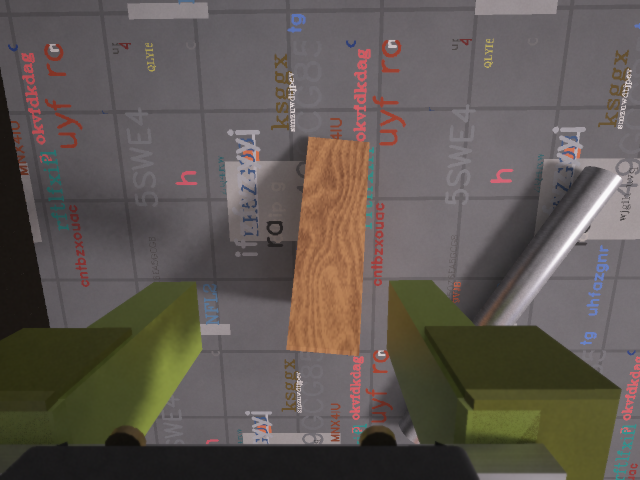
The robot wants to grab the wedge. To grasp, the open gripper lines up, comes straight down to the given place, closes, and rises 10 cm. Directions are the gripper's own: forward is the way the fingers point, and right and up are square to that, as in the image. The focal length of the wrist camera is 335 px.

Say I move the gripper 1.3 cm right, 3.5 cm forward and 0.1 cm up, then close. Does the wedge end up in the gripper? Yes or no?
No
